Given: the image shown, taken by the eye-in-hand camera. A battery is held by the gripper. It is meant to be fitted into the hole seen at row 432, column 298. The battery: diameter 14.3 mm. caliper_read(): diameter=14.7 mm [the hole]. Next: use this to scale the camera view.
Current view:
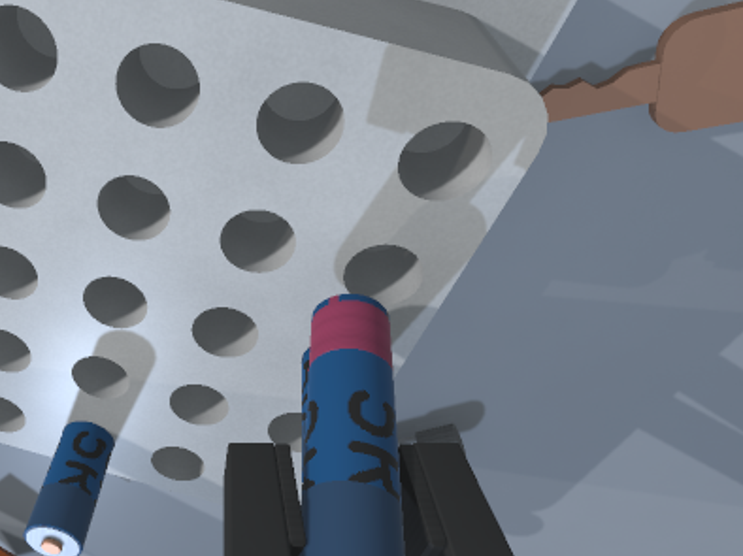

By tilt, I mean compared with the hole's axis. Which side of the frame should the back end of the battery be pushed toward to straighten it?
Right
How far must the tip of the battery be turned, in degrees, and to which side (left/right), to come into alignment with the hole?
3 degrees, left
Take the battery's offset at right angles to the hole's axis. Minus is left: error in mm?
11.4 mm
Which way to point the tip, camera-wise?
Away from the camera.
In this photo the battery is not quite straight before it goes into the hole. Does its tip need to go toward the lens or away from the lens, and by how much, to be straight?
Away from the lens, 6°
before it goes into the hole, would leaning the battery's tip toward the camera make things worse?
yes
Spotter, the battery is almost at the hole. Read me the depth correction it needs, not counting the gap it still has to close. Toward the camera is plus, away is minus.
-42.3 mm
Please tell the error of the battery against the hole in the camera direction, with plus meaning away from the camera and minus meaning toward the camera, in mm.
-42.3 mm
